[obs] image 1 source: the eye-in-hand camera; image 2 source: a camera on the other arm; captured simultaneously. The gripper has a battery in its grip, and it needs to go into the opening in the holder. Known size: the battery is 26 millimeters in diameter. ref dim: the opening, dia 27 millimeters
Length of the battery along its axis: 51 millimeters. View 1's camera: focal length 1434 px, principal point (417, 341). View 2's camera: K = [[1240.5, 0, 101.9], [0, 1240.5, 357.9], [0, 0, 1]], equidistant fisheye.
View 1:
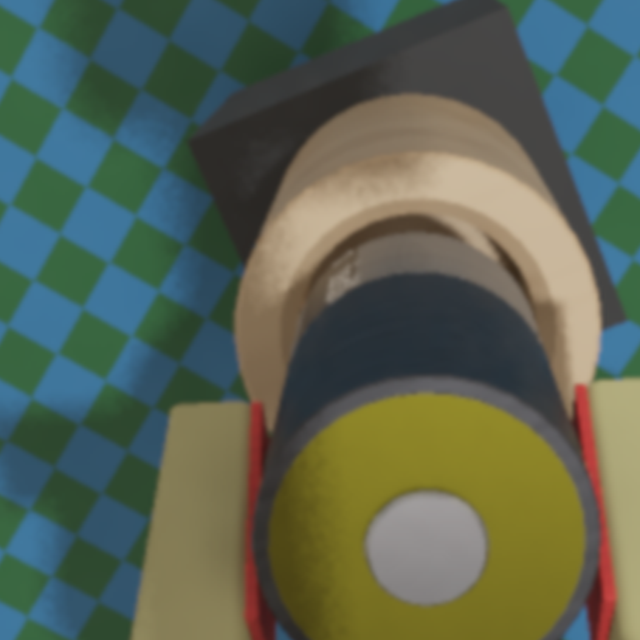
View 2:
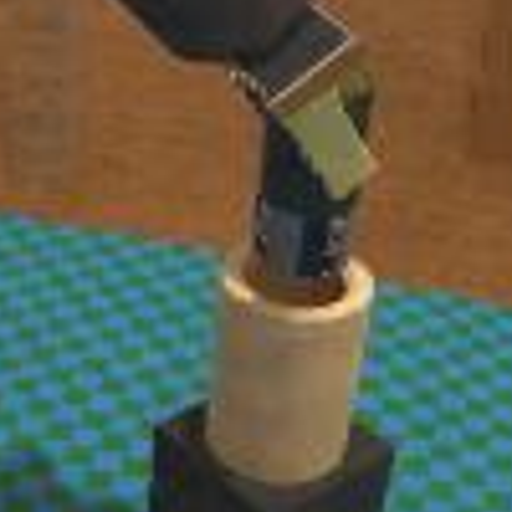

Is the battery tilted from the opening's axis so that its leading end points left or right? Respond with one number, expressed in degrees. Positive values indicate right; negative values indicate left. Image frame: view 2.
0
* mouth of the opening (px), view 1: (418, 334)
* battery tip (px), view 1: (416, 350)
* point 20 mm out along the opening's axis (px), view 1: (421, 390)
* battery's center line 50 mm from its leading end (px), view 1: (427, 544)
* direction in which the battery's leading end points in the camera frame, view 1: [-0.02, -0.28, 0.96]
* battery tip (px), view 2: (300, 252)
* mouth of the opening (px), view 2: (297, 275)
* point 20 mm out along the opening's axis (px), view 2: (306, 209)
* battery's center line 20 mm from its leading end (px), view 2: (309, 184)
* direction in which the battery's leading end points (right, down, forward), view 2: [-0.02, 0.81, 0.59]
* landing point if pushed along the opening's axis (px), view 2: (298, 274)
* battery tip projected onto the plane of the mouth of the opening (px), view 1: (415, 333)
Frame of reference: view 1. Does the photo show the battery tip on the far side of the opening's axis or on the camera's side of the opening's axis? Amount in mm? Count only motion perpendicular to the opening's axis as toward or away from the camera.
camera's side, 0.2 mm
